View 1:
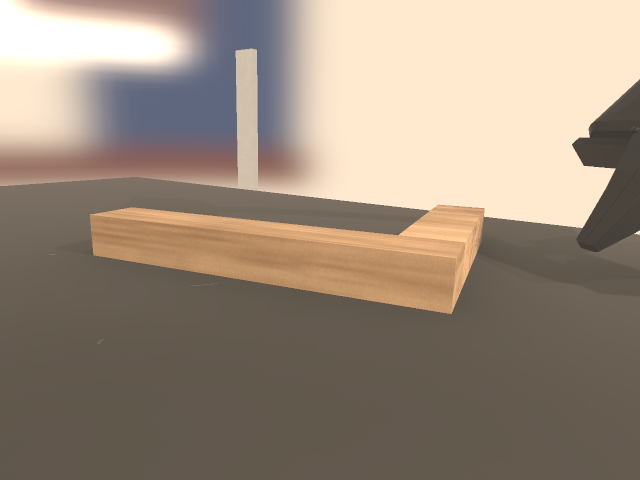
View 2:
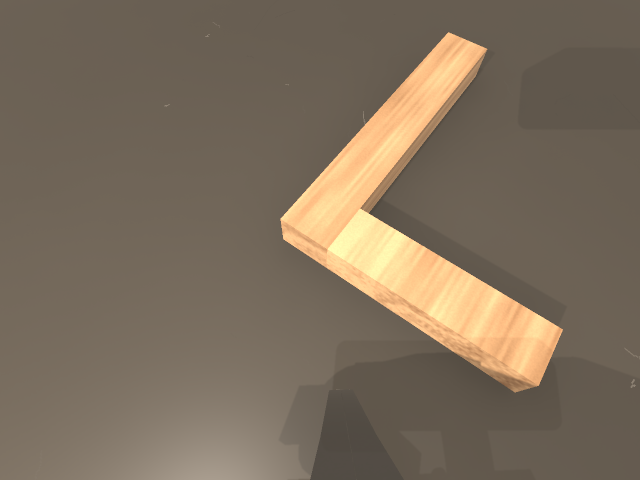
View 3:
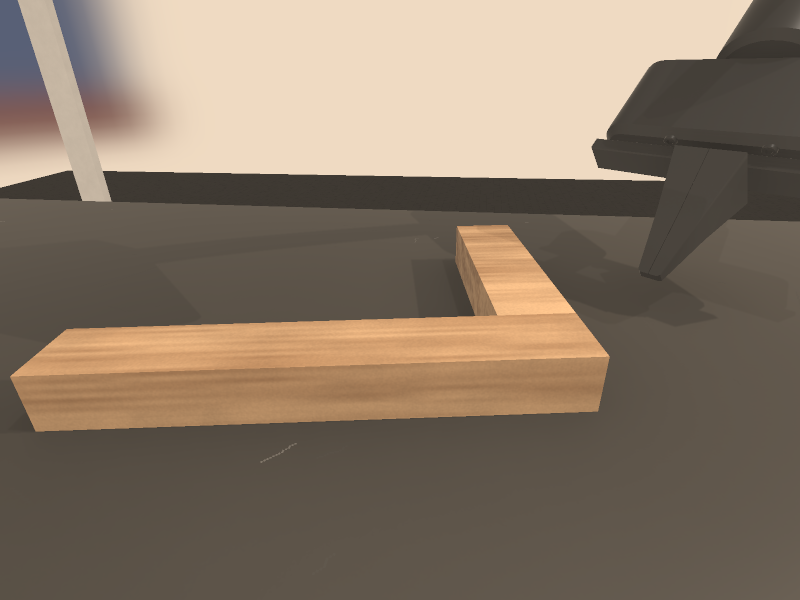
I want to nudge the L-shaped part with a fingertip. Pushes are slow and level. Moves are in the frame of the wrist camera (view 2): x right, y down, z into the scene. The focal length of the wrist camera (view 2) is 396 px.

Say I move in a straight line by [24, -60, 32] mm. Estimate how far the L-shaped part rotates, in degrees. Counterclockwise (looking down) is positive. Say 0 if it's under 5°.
0

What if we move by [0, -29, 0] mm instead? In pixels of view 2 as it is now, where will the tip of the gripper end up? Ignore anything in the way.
[340, 312]

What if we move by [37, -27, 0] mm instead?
[447, 317]

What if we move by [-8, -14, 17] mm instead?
[317, 340]

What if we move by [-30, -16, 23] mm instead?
[264, 334]
